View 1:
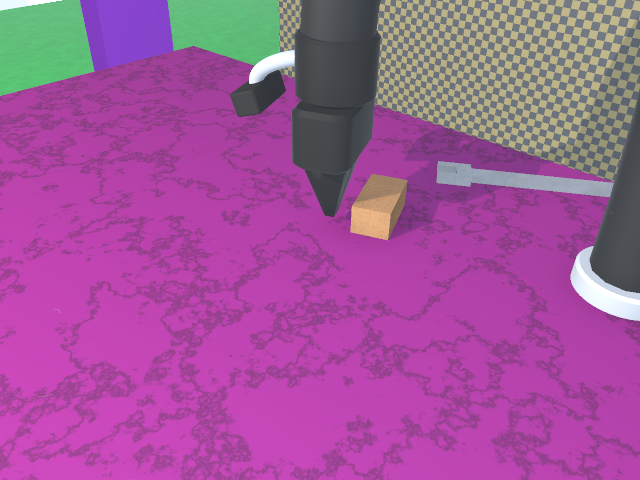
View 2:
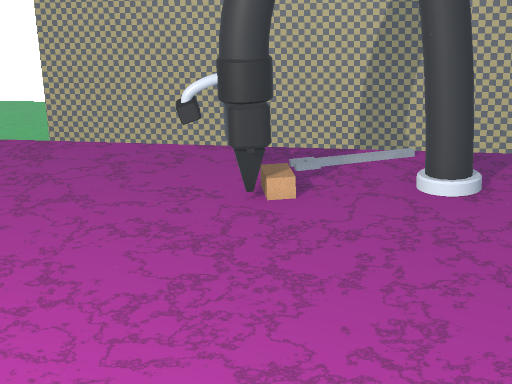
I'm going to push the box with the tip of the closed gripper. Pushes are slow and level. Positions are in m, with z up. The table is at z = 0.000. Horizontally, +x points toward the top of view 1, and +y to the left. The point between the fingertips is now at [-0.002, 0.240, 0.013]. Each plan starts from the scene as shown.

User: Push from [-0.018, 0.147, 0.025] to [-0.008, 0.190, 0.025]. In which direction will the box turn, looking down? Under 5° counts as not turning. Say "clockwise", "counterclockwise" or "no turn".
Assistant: clockwise

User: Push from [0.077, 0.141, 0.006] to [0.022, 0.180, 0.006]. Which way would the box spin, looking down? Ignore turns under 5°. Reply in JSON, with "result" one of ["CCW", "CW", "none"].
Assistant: {"result": "none"}

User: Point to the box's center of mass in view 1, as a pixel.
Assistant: [379, 205]

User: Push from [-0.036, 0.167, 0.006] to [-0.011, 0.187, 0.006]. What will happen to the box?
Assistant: It slides, and turns clockwise by about 15° (seen from above).

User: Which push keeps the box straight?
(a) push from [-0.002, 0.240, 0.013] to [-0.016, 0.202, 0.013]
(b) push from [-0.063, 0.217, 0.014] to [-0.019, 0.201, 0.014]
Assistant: (b)

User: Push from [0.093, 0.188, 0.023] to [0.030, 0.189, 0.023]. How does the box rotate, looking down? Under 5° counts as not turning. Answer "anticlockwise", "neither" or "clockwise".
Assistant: neither

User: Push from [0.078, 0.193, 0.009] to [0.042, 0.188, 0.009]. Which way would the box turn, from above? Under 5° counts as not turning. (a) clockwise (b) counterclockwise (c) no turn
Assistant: c

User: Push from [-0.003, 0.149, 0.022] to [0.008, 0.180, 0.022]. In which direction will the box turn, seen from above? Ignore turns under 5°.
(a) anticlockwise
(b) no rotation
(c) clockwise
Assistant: b

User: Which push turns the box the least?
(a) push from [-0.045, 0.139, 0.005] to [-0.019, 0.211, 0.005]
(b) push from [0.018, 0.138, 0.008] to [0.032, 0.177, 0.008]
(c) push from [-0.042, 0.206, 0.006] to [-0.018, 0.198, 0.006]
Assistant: (c)

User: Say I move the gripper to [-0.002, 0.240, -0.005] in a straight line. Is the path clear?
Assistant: No

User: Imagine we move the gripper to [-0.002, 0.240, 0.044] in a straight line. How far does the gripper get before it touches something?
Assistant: All the way
